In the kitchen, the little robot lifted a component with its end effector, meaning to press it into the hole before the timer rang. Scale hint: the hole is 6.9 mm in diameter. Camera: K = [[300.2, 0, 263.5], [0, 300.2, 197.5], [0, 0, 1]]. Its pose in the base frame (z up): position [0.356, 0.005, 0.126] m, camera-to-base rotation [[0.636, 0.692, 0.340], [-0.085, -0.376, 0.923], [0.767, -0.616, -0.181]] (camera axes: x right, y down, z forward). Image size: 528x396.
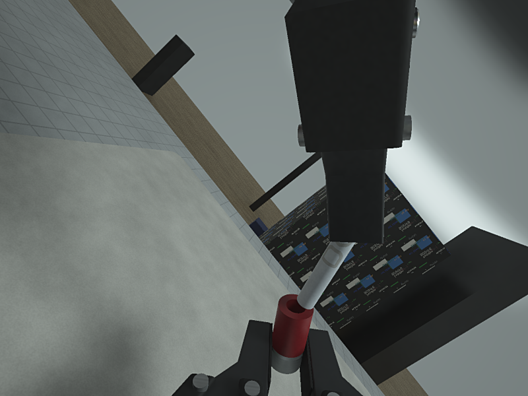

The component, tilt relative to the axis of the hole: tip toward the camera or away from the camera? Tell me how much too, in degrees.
1° away
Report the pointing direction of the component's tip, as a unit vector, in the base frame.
[0.48, 0.11, -0.87]
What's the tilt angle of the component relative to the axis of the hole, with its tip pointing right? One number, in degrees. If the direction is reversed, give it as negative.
-15
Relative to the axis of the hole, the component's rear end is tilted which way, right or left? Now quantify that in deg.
15° right
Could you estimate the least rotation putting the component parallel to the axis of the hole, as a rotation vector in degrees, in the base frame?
[-4, -14, -4]
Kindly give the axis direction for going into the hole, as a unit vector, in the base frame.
[0.68, 0.00, -0.74]
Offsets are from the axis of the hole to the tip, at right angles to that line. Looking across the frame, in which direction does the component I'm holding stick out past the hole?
To the right.
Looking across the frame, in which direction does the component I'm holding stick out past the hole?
To the right.
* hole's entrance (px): (296, 306)
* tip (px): (305, 301)
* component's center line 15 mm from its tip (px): (325, 269)
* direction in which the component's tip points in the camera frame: [-0.37, 0.83, 0.42]
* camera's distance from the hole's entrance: 11.2 cm
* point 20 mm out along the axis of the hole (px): (306, 257)
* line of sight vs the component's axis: 52°
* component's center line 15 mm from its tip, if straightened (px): (313, 264)
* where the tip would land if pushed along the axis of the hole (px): (303, 308)
